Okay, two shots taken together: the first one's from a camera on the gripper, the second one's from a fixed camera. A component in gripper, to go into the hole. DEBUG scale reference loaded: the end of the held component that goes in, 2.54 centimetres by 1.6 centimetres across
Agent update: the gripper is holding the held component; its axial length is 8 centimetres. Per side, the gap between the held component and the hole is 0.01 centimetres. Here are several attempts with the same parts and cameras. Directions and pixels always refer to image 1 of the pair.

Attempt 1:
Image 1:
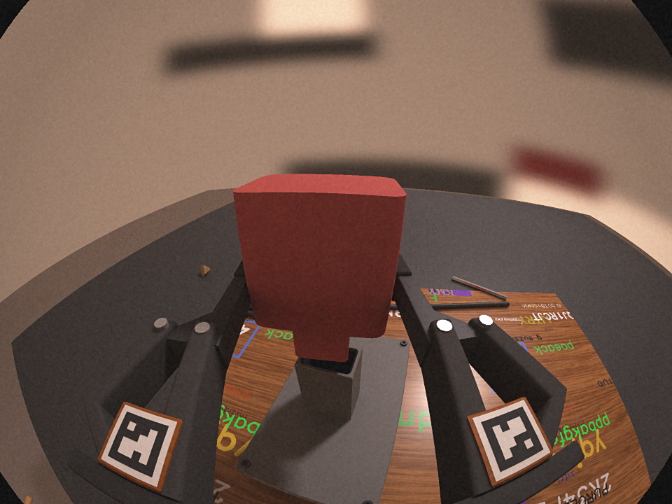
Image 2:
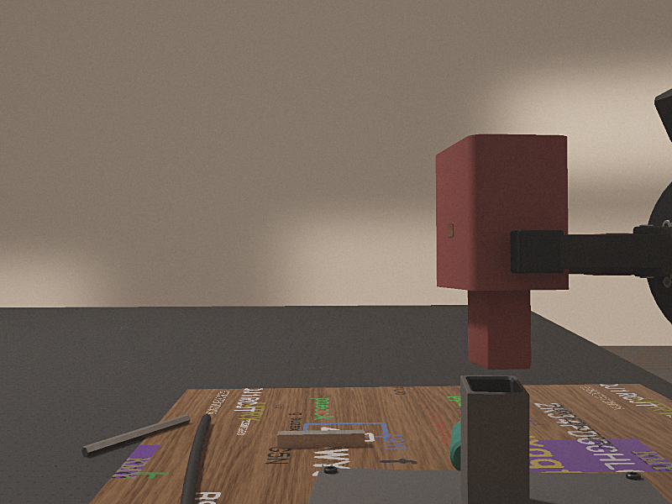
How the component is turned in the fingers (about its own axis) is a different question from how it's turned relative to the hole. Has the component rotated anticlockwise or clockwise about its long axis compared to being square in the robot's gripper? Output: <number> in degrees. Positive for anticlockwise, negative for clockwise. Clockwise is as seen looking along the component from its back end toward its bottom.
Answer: -9
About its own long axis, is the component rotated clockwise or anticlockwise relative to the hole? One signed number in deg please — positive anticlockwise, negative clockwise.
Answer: 12
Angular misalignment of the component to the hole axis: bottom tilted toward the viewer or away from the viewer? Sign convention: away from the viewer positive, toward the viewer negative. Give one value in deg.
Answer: 1
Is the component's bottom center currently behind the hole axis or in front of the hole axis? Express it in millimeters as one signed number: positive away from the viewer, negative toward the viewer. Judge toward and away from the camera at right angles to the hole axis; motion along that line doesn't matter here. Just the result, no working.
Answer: -1

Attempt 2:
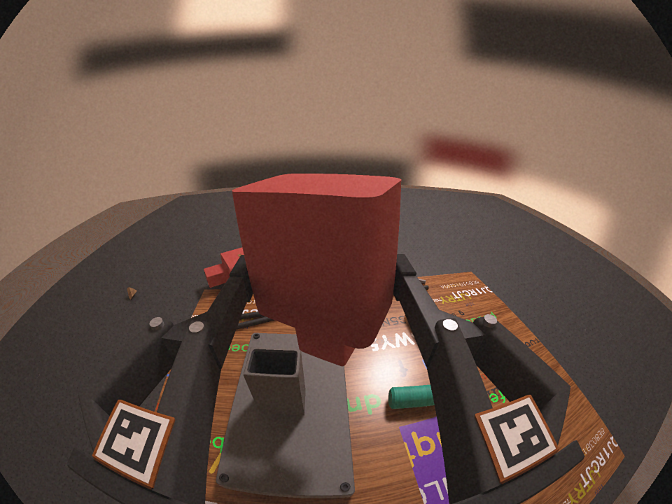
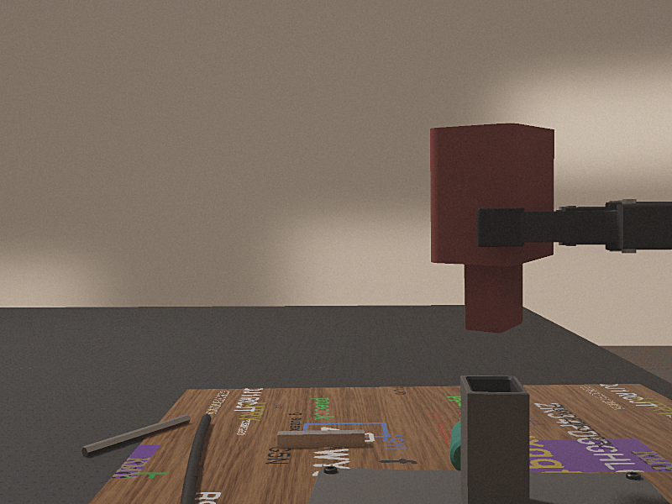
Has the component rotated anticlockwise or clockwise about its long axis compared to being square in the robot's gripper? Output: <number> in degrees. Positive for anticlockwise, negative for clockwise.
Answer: -29
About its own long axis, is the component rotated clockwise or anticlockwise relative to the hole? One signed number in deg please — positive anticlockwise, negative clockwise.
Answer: -29
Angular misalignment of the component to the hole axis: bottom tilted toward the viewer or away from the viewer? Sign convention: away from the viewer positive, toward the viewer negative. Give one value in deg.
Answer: -1
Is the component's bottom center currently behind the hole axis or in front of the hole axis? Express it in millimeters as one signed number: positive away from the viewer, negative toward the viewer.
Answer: -9
